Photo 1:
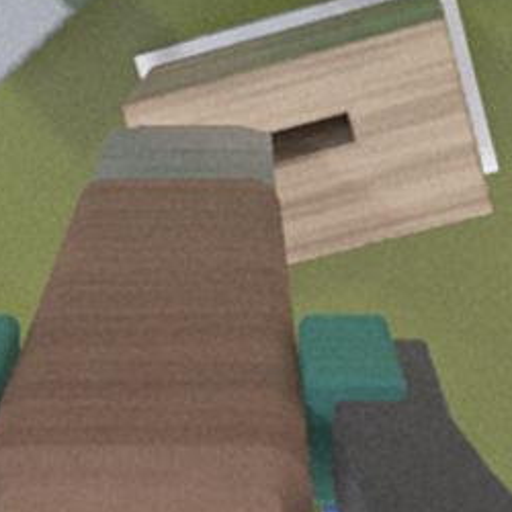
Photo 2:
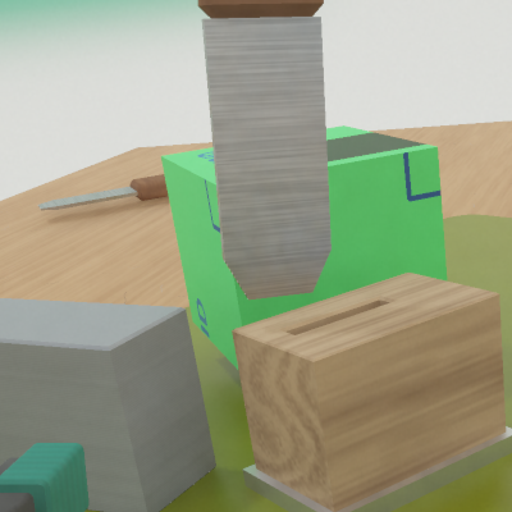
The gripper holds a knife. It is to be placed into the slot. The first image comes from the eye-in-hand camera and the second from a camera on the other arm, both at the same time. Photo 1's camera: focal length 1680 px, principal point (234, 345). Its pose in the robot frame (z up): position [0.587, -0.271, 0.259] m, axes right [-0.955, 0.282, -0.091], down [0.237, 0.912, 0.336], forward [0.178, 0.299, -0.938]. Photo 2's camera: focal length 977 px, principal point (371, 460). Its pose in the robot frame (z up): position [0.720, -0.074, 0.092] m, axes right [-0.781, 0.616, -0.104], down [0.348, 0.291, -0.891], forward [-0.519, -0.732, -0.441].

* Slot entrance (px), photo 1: (268, 149)
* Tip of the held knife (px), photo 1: (191, 127)
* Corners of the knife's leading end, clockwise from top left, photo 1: (143, 124), (238, 124), (238, 131), (143, 131)
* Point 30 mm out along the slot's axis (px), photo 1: (250, 206)
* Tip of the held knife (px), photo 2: (280, 295)
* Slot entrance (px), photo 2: (339, 314)
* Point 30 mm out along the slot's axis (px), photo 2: (319, 155)
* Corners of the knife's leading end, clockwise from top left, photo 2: (247, 299), (311, 291), (312, 292), (248, 300)
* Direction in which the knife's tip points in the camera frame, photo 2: [0.03, 0.92, 0.39]
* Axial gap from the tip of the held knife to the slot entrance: 5 mm
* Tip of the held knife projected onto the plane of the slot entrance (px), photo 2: (284, 320)
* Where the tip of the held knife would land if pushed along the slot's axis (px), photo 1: (195, 120)
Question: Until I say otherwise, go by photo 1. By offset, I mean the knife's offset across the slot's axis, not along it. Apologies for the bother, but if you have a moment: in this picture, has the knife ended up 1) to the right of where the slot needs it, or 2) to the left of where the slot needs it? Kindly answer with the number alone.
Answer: 2
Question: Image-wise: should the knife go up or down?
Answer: Down
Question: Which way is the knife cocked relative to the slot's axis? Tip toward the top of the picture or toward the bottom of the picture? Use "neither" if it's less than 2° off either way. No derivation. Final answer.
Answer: neither
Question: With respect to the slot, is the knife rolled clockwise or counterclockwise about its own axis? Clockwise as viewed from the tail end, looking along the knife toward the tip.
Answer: Clockwise
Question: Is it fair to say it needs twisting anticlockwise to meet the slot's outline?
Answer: Yes
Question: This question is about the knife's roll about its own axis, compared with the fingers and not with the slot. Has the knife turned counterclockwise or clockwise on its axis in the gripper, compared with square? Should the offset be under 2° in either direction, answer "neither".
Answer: neither
